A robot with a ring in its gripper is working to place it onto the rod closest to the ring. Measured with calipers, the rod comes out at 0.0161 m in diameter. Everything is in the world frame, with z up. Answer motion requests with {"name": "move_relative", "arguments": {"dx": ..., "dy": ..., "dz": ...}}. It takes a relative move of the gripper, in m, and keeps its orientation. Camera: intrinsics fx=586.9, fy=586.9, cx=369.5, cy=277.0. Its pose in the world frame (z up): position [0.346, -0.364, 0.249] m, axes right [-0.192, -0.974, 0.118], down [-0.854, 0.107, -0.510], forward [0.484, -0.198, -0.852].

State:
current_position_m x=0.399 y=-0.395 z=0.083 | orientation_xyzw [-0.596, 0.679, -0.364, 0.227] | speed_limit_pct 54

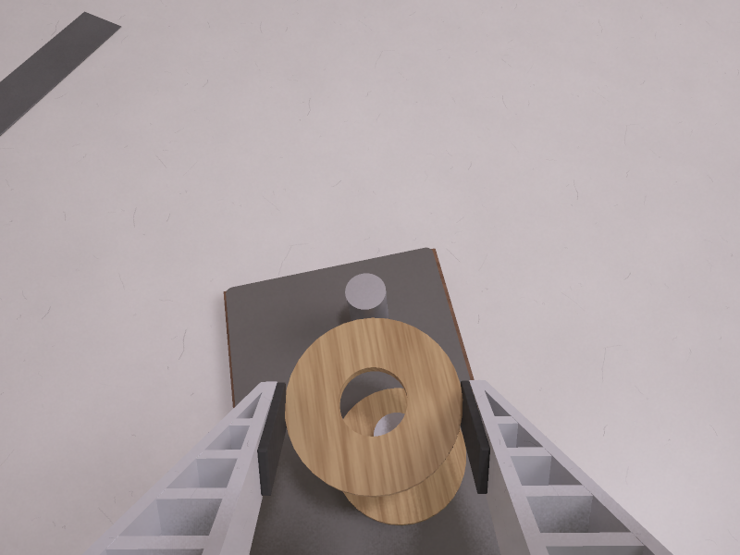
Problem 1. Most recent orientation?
[-0.596, 0.679, -0.364, 0.227]
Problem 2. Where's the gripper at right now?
x=0.399 y=-0.395 z=0.083
